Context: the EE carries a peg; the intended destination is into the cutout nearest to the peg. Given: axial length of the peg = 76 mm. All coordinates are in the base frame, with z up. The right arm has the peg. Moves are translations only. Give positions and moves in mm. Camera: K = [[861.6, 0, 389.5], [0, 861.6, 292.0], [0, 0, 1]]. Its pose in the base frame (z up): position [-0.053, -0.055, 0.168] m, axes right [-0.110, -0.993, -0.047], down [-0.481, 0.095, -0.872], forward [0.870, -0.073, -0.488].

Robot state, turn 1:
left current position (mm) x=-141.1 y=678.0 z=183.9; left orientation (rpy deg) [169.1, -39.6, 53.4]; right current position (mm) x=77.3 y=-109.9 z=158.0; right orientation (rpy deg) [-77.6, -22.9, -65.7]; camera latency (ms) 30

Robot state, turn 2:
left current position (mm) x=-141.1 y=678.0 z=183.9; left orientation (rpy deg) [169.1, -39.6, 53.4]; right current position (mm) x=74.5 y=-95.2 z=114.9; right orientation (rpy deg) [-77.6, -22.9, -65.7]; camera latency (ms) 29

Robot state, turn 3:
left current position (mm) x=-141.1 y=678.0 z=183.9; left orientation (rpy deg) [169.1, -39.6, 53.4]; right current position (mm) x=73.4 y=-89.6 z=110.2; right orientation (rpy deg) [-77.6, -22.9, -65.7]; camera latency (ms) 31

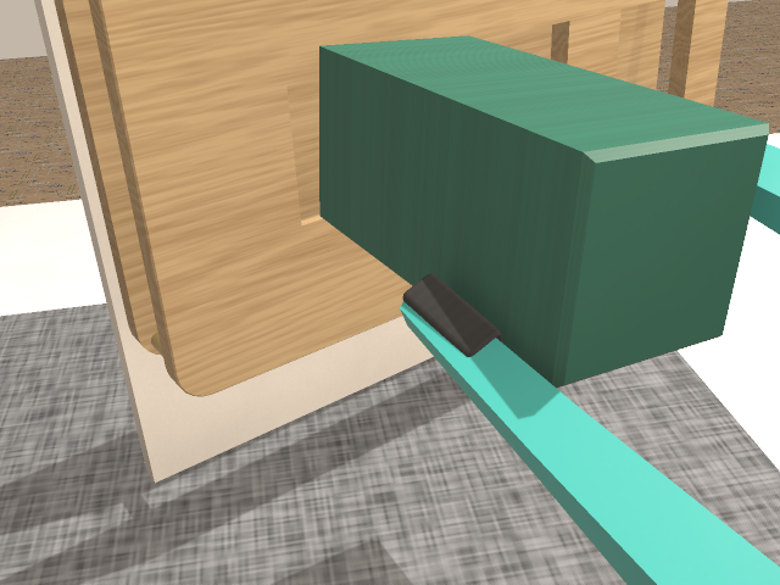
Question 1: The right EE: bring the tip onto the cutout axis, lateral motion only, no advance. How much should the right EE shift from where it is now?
x=4.5 y=-8.0 z=-13.4
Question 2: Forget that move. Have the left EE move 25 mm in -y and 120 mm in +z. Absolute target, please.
x=-141.1 y=653.0 z=303.9
